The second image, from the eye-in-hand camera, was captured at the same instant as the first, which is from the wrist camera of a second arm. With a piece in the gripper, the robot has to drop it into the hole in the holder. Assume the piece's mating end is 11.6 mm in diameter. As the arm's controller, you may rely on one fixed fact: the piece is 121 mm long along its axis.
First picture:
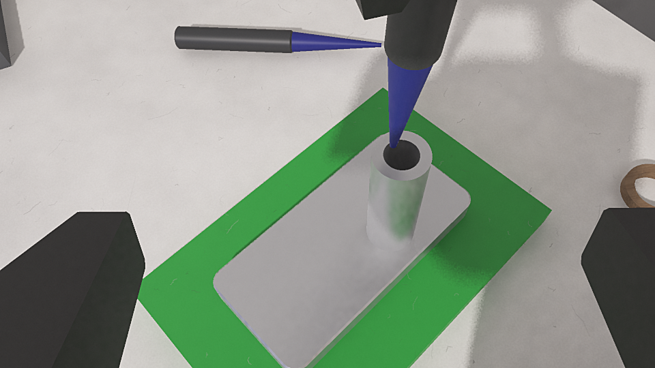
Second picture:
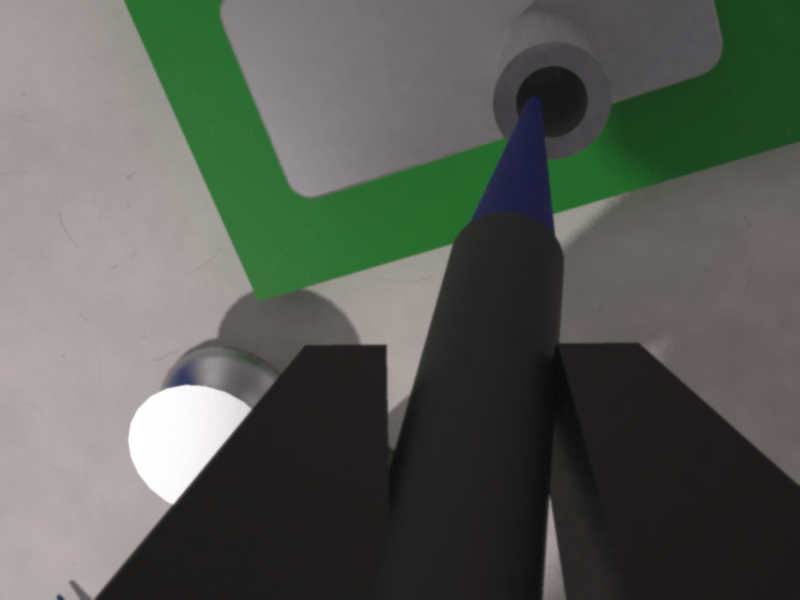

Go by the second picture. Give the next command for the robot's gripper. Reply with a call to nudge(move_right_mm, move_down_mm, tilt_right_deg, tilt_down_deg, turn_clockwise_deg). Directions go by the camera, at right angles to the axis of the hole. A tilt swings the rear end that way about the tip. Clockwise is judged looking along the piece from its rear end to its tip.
nudge(3.2, 1.0, 4, -9, 0)
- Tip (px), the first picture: [393, 144]
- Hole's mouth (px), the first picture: [401, 154]
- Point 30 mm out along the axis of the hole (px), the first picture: [410, 95]
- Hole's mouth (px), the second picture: [551, 102]
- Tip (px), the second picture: [534, 103]
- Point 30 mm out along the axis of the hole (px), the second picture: [558, 144]
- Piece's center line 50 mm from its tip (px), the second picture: [508, 251]
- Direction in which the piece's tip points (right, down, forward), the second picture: [0.19, -0.54, 0.82]
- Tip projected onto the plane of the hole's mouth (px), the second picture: [533, 96]
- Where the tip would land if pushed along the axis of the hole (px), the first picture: [391, 155]
